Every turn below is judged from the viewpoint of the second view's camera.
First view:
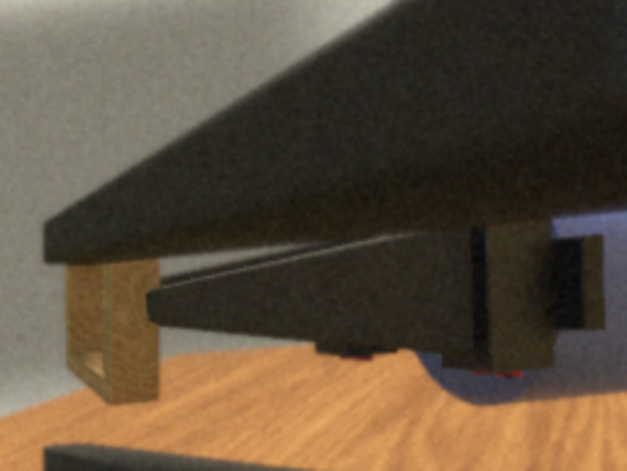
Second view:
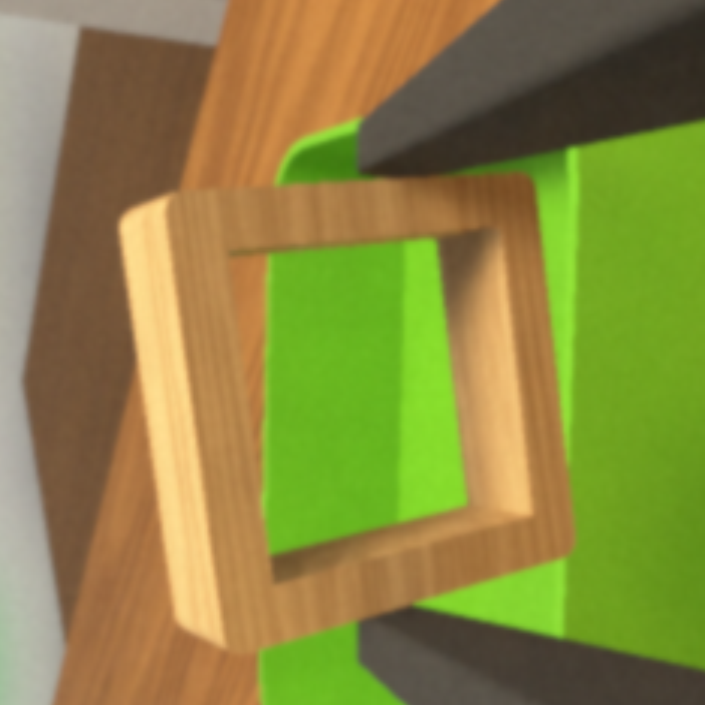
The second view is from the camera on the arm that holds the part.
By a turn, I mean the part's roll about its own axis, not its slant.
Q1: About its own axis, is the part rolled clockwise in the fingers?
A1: no

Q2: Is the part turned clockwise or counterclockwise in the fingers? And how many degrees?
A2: counterclockwise, 8.3 degrees
